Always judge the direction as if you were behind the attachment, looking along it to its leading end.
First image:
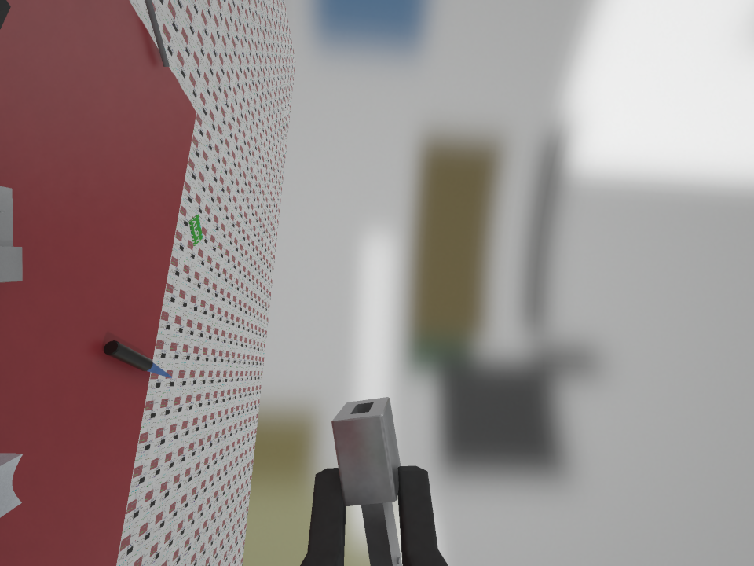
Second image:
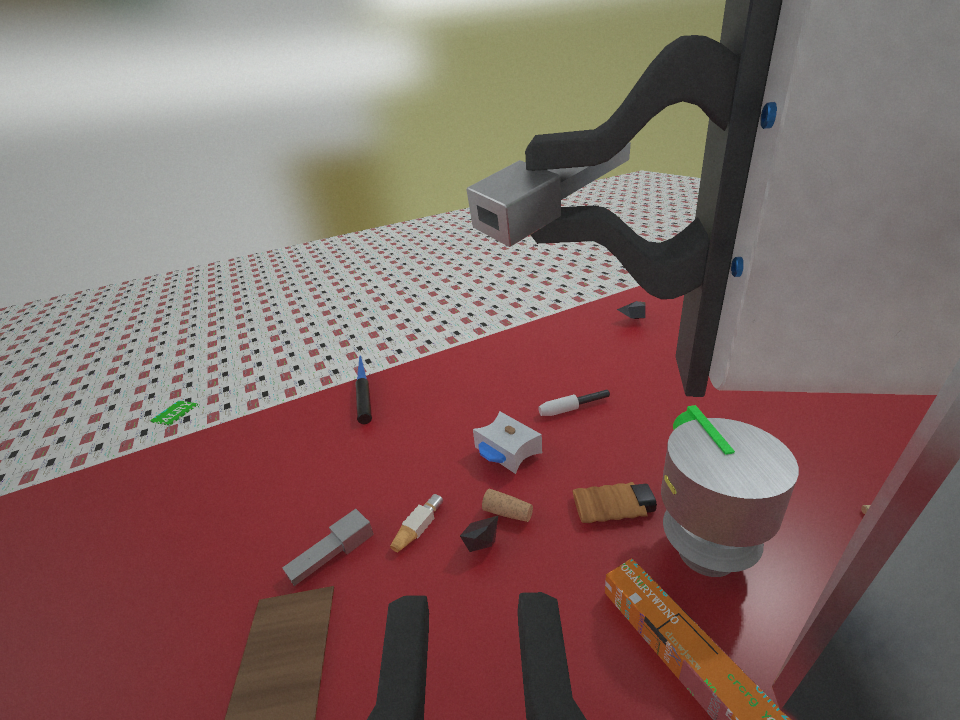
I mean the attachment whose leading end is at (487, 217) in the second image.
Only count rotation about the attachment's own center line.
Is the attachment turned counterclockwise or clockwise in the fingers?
Counterclockwise

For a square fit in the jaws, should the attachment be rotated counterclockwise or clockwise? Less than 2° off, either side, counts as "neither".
Clockwise
